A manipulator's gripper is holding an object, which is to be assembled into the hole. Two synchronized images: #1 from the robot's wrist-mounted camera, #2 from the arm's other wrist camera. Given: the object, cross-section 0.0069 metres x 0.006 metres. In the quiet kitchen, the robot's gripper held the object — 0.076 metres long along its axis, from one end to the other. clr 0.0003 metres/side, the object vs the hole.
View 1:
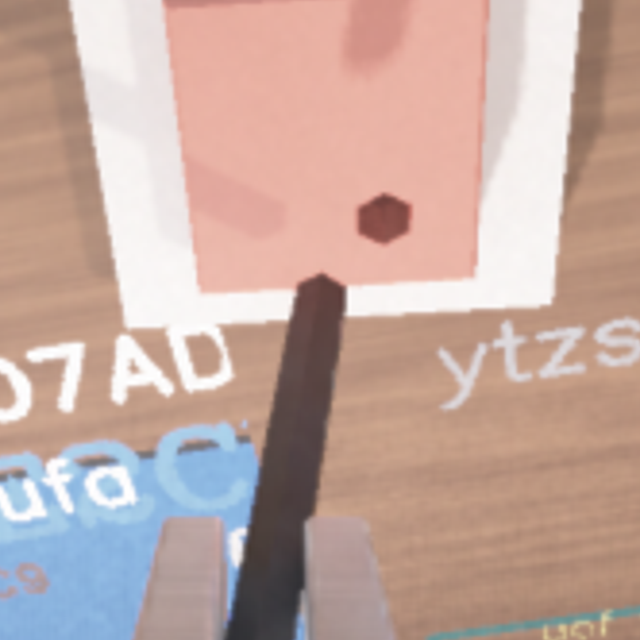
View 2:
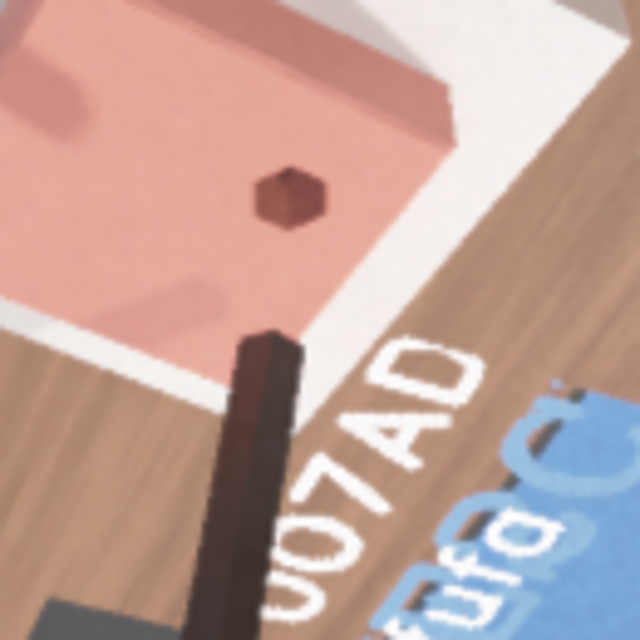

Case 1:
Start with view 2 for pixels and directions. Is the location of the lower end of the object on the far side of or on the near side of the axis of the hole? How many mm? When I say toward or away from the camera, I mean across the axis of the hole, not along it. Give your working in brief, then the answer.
View 2: tip at (271, 351), hole at (289, 199)
View 1: tip at (321, 296), hole at (384, 219)
Let g be the gap along the axis, d the offset away from view 2's camera, and s the offset to the right in view 2
s ≈ -2.0 mm
In view 2 it looks 13.2 mm out along the axis: 0.63 g + 0.78 d + 0.01 s = 13.2
In view 1 it looks -8.1 mm across the axis (right is positive): -0.88 d + 0.47 s = -8.1
Solving: g = 10.9 mm, d = 8.1 mm
Answer: 8.1 mm to the far side
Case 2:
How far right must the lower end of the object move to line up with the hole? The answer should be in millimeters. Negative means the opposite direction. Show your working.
Tip at (271, 351), hole at (289, 199)
Gap along the axis ≈ 10.9 mm
Pushed straight in, it lands at (269, 269)
Its miss has a component of 22.4 px left
Scale that way ≈ 11.11 px/mm
Offset = 22.4 / 11.11 = 2.0 mm
Answer: 2.0
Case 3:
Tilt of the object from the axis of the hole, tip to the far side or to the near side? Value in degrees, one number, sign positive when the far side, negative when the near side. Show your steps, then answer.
If it were straight, the object would be seen about 44° from end-on
It's seen about 47° from end-on
Its back end leans 47 - 44 = 3° to the far side, so its tip points to the near side
Answer: -3
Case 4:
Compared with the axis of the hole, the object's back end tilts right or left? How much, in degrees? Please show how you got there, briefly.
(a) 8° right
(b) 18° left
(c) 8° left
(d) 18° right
Tip at (271, 351)
20 mm back along its center line: (240, 528)
If it were straight, that would be at (276, 522)
The difference has a component of 36.2 px left
At about 12.28 px/mm, that's 36.2 / 12.28 = 2.9 mm
Its back end leans asin(2.9 / 20) = 8° that way, so its tip points right
Answer: c
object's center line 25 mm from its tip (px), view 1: (299, 420)
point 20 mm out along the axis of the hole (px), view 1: (393, 322)
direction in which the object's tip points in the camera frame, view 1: [0.12, -0.69, 0.71]
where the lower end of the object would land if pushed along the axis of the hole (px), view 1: (319, 241)
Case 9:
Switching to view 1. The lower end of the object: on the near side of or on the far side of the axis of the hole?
far side
